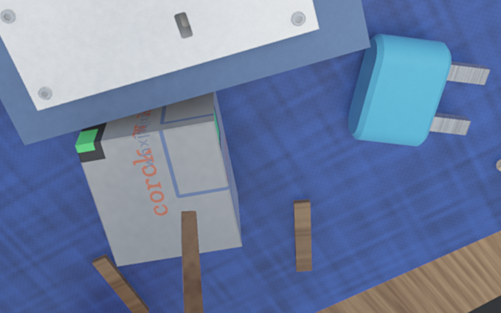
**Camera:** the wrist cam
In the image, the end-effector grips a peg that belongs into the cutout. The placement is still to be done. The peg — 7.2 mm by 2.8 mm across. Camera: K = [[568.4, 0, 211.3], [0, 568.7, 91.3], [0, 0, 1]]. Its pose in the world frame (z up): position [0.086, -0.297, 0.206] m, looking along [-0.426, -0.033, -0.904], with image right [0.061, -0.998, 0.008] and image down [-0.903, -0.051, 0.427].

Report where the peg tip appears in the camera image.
[188, 224]
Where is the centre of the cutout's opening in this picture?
[183, 25]
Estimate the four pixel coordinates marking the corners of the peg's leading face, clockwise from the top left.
[180, 210], [196, 209], [195, 237], [181, 238]
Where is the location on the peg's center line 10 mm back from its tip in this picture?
[190, 266]
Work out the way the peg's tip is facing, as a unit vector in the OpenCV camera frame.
[-0.07, -0.54, 0.84]
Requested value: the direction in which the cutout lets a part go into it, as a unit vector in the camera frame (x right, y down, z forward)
[-0.01, -0.43, 0.90]
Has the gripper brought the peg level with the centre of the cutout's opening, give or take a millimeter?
No
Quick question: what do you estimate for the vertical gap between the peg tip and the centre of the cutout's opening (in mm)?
81.8
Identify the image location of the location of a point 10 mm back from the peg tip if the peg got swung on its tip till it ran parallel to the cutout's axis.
[186, 261]
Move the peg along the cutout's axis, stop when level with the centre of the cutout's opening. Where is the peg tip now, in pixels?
[196, 59]
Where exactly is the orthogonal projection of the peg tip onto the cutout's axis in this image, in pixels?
[166, 174]
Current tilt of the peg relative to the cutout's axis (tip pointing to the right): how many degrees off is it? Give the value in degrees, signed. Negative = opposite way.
-4
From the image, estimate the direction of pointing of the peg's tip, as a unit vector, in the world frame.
[0.12, 0.07, -0.99]
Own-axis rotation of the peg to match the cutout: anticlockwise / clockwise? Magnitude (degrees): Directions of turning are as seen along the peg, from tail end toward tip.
18° anticlockwise
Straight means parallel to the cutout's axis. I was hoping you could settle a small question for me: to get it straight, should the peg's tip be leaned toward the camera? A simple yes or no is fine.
No
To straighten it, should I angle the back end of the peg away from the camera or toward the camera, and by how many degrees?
Toward the camera, 7 degrees
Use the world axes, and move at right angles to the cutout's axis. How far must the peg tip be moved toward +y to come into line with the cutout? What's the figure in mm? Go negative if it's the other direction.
4.4
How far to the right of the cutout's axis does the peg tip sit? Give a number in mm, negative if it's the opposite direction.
4.7
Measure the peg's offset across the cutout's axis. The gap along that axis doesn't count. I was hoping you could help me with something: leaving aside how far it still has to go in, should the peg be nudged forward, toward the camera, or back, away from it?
forward
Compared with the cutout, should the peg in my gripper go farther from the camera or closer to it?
It should go closer to the camera.
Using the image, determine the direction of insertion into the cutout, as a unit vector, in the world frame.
[0.00, 0.00, -1.00]
